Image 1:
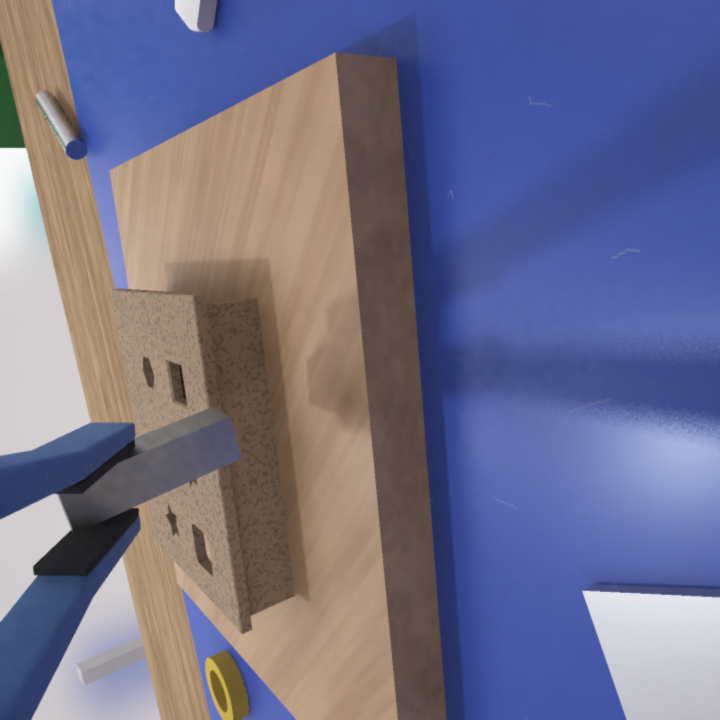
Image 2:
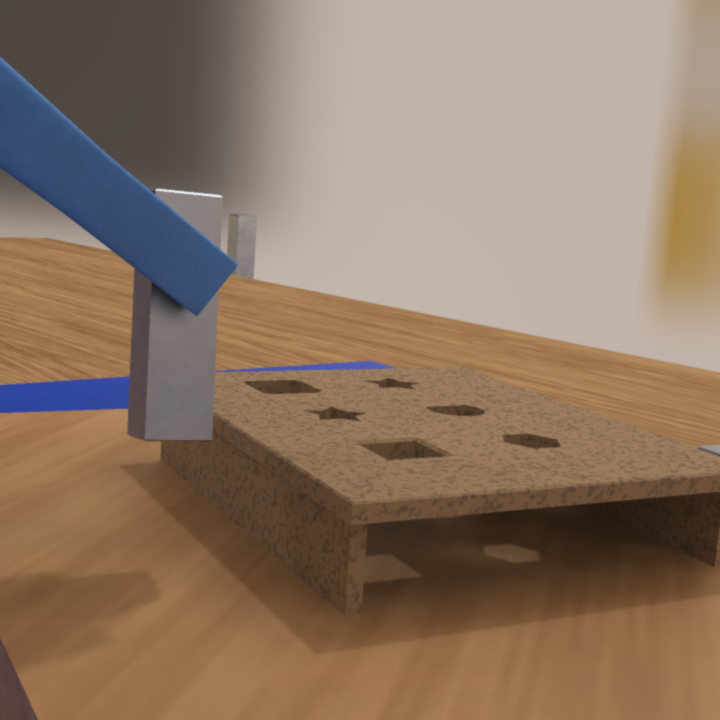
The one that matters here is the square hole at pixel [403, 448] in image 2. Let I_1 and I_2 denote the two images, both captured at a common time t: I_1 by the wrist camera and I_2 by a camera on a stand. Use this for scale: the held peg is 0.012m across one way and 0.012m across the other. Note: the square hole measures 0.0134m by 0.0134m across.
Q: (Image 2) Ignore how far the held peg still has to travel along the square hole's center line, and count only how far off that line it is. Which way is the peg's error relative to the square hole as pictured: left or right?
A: Left

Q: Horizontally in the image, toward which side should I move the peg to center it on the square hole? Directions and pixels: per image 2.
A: The right.

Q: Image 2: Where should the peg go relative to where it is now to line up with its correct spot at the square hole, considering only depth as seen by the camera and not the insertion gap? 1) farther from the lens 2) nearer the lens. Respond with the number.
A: 1

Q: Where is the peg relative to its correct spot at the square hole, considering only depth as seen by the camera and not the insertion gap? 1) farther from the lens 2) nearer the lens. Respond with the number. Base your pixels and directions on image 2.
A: 2

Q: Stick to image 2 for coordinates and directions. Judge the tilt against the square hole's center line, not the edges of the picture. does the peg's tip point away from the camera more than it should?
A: no
